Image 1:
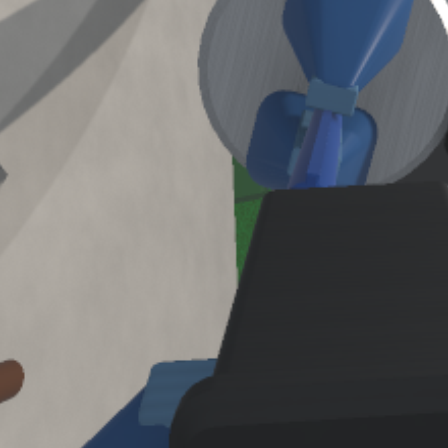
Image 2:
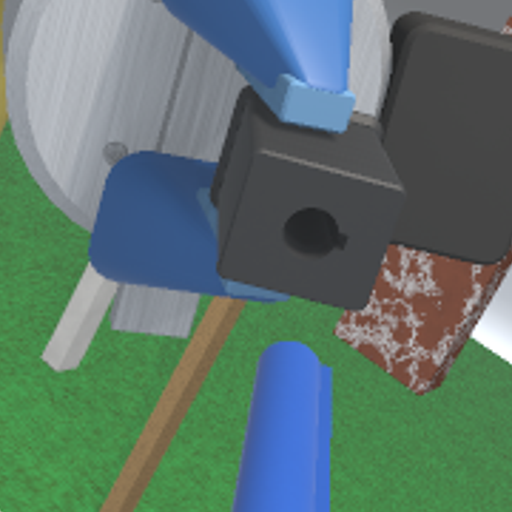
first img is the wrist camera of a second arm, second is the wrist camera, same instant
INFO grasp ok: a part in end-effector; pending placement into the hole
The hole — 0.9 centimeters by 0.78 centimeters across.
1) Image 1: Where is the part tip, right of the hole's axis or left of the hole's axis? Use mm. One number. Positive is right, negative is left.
-6.8

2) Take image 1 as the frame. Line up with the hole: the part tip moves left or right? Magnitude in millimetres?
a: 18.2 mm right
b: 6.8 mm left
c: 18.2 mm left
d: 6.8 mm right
d

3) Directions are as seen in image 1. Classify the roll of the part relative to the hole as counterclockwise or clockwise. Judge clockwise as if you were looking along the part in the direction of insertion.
Counterclockwise

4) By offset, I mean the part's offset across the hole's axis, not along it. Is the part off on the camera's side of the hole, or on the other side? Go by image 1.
the other side

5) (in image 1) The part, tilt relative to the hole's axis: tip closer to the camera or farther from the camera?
Closer

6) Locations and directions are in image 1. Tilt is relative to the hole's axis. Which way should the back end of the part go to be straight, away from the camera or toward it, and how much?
Toward the camera, 7 degrees.

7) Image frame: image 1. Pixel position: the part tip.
(307, 208)

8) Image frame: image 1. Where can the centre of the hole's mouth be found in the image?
(360, 286)

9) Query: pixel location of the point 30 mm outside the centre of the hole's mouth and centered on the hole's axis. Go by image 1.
(356, 171)

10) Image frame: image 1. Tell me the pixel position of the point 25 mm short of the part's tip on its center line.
(317, 162)

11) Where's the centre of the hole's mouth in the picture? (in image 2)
(310, 234)

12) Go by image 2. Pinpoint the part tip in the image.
(289, 368)

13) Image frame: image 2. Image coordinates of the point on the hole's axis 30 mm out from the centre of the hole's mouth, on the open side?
(335, 347)

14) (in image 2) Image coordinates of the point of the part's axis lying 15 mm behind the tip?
(280, 443)

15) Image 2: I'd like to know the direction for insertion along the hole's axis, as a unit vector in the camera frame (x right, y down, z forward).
[-0.03, -0.30, 0.95]

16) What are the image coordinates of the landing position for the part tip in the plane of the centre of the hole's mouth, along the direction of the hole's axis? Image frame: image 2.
(277, 275)

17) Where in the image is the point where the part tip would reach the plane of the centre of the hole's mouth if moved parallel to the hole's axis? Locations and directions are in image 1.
(293, 314)
